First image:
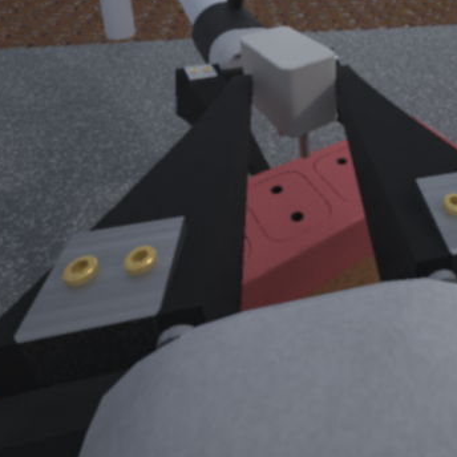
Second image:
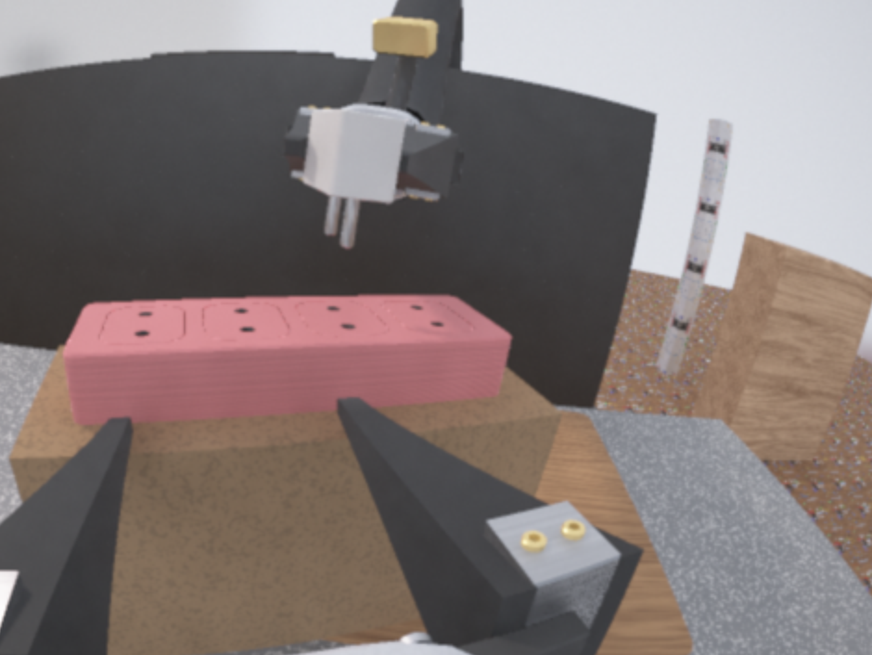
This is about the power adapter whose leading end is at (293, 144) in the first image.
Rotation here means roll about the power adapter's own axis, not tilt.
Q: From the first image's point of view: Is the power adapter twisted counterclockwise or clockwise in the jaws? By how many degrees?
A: 27 degrees counterclockwise

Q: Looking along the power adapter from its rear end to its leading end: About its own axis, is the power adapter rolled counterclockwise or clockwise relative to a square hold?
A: Counterclockwise

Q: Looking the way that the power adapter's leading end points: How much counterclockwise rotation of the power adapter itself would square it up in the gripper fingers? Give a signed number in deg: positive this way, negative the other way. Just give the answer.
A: -27

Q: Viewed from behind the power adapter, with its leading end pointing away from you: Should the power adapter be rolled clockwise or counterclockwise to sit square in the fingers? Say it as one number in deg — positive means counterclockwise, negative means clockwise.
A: -27
